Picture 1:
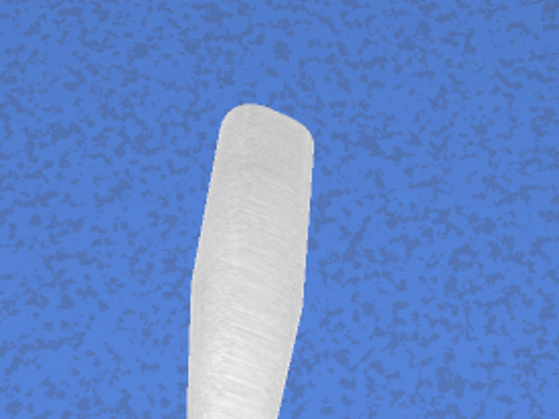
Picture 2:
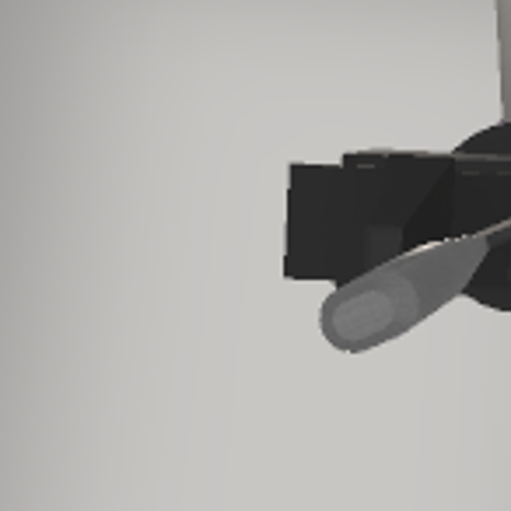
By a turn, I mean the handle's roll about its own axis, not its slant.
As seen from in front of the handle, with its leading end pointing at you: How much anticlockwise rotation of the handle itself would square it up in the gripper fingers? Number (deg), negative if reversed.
-26.3
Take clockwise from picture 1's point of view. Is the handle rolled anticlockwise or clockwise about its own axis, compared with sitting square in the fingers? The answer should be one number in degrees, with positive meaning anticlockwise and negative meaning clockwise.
-26.3
